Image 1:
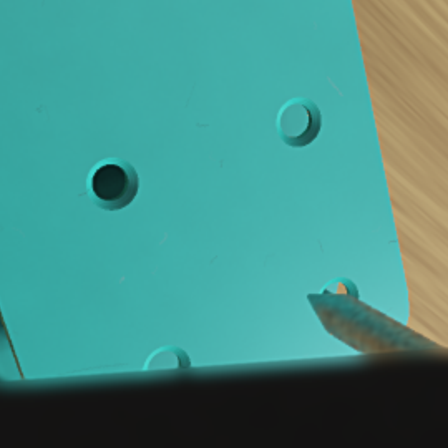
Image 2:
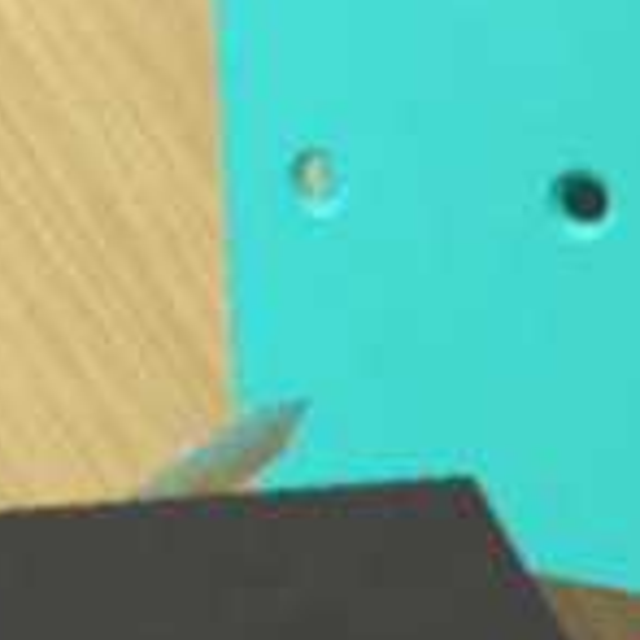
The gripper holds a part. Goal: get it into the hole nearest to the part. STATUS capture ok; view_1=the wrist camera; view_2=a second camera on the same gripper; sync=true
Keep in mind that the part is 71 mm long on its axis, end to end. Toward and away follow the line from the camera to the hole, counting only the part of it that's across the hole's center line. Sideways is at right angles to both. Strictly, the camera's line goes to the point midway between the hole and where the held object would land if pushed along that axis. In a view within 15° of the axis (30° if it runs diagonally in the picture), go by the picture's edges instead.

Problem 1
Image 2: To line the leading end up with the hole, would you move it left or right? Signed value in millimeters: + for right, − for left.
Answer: 0.2
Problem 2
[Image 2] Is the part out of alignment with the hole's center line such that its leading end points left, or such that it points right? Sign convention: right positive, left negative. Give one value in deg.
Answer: 0
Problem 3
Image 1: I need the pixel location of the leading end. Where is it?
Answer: (309, 296)
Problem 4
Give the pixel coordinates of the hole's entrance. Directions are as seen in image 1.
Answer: (112, 184)
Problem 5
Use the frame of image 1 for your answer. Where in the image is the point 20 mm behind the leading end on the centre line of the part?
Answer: (399, 348)
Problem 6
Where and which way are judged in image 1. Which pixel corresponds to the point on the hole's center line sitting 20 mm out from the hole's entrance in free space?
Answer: (168, 216)
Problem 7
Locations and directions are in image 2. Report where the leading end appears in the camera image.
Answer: (305, 402)
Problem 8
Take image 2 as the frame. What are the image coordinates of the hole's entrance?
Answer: (581, 204)
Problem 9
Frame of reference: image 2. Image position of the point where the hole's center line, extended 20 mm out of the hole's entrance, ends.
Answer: (502, 261)
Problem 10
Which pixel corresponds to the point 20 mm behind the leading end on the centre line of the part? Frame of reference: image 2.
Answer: (181, 490)
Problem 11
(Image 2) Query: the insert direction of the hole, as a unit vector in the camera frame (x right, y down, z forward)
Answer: [0.62, -0.42, 0.67]
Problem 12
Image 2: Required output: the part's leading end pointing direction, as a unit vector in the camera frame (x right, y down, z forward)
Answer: [0.62, -0.41, 0.67]
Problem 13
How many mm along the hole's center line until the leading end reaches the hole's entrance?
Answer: 59.9 mm
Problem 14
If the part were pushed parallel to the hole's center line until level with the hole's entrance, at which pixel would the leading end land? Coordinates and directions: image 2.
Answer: (579, 204)
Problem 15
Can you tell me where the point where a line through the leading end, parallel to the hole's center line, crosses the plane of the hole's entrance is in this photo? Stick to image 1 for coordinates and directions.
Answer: (114, 183)
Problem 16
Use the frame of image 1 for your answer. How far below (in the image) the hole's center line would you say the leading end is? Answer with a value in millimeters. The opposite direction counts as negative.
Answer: -0.1
